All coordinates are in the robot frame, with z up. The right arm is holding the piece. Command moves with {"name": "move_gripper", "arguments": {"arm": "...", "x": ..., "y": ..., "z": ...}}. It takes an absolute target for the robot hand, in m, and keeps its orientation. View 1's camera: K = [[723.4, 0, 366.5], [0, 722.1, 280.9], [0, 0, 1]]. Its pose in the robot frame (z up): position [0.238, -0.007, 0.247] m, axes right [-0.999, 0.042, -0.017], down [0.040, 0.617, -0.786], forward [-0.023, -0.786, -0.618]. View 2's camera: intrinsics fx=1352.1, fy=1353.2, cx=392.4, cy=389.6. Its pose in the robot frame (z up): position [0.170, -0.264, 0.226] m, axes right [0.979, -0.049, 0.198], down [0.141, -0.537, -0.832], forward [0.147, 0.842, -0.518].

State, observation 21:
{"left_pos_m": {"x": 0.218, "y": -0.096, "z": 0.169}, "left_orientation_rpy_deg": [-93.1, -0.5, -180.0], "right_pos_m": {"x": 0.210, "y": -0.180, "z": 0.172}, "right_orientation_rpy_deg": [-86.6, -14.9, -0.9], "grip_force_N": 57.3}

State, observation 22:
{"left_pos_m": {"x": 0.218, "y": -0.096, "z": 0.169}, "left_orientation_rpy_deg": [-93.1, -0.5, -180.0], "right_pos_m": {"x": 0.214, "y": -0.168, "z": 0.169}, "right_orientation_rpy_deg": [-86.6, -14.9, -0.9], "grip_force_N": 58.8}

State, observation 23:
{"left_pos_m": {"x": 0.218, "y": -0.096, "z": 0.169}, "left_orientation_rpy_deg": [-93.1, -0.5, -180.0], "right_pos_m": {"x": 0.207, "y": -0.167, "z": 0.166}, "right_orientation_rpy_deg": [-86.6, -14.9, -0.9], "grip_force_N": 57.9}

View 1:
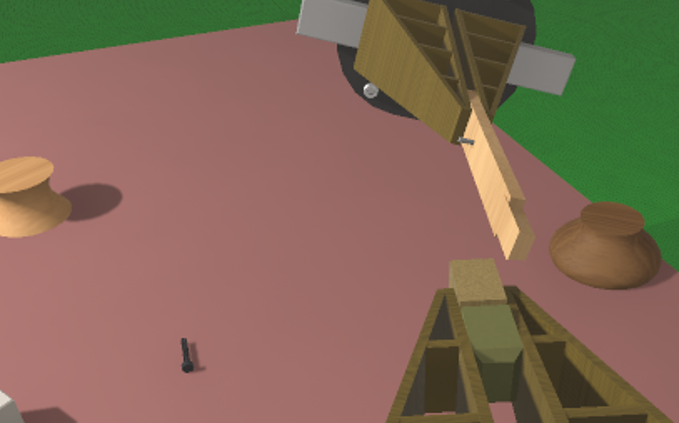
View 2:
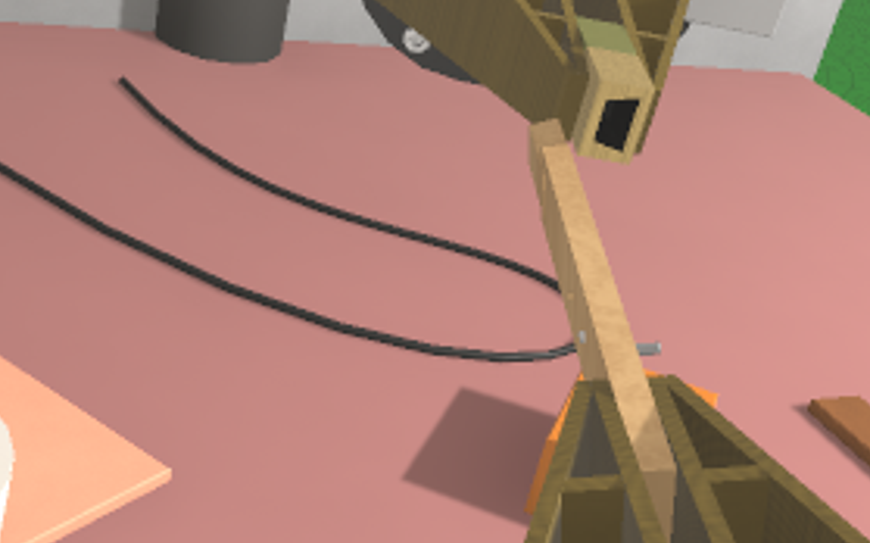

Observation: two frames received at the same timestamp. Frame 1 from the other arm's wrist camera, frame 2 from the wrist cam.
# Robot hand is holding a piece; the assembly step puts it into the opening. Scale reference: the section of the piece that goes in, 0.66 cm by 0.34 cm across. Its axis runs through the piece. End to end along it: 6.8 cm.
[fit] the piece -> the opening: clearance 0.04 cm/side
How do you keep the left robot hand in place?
{"name": "move_gripper", "arguments": {"arm": "left", "x": 0.218, "y": -0.096, "z": 0.169}}
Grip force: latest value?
57.9 N
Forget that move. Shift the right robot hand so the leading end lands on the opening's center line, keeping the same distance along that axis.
{"name": "move_gripper", "arguments": {"arm": "right", "x": 0.218, "y": -0.167, "z": 0.166}}
